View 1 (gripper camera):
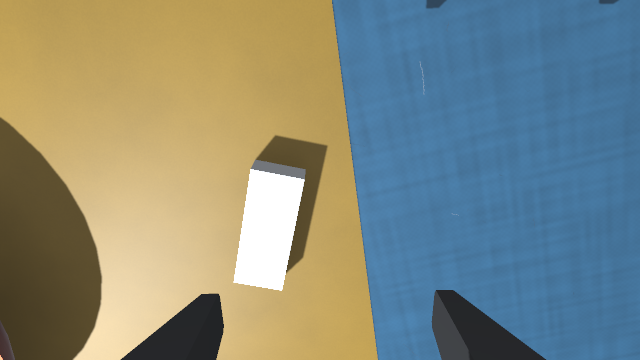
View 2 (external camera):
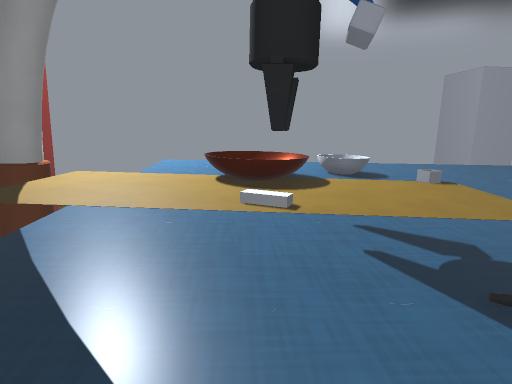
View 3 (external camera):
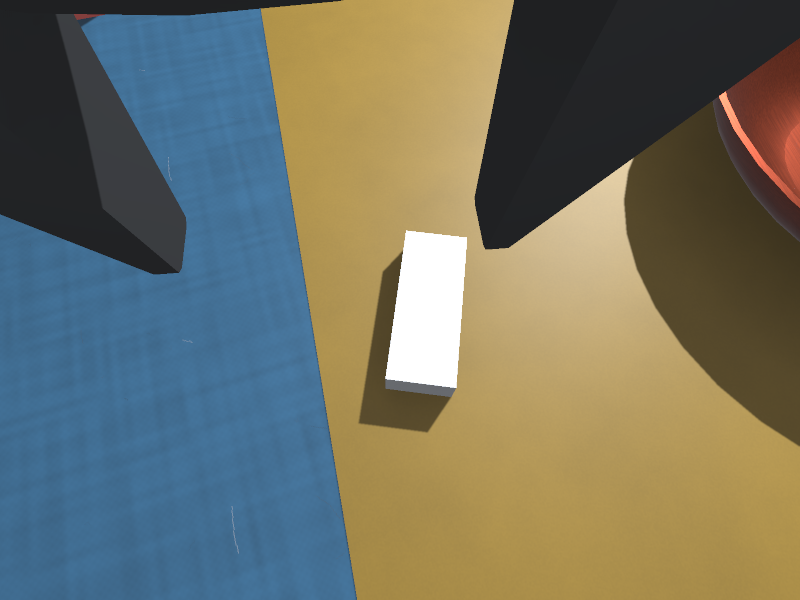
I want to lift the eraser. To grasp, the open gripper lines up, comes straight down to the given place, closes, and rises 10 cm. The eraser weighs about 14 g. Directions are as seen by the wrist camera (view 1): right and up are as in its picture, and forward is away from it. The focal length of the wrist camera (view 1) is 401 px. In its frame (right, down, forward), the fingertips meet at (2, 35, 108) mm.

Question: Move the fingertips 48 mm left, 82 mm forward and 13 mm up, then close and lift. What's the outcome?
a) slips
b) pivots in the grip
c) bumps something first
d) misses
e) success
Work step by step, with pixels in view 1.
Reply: Open fingertips: (163, 227) and (283, 225)
Their height above the table: 6 mm
Way in: a finger hits the eraser at (281, 222).
Answer: c
